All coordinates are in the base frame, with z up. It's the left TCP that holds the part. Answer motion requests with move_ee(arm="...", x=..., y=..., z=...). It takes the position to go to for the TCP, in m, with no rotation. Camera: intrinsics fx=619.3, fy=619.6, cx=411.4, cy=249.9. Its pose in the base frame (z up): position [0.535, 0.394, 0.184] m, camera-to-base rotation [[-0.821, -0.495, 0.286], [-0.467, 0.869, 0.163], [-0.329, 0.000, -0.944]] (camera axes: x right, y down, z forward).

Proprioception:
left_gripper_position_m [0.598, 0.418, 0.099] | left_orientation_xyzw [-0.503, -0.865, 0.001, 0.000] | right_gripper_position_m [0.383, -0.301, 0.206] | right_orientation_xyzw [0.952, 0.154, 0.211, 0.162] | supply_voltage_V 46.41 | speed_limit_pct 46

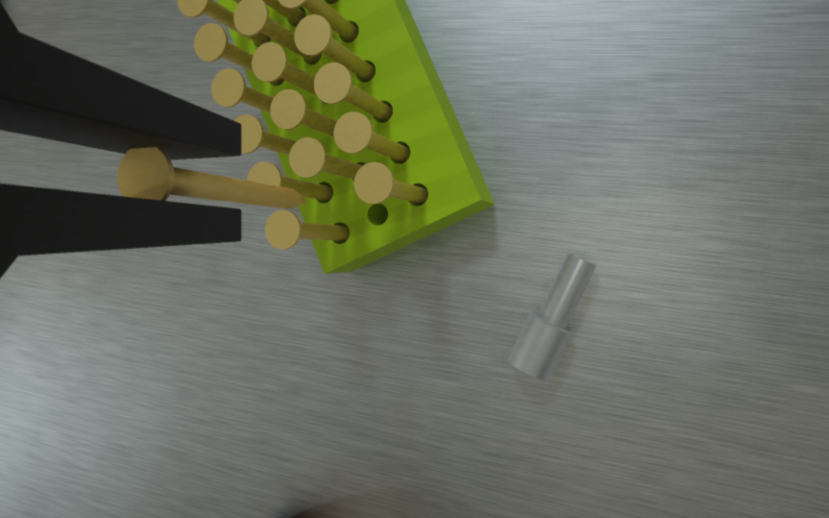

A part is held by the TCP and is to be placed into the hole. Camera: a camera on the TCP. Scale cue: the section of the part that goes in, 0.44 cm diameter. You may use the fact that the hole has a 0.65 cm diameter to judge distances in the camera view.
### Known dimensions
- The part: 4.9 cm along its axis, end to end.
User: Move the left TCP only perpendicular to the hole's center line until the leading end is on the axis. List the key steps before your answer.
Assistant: Now at [0.598, 0.418, 0.099]
Move by [0.000, 0.001, 0.000]
x: 0.598 + 0.000 = 0.598
y: 0.418 + 0.001 = 0.419
z: 0.099 + 0.000 = 0.099
=> move_ee(arm="left", x=0.598, y=0.419, z=0.099)
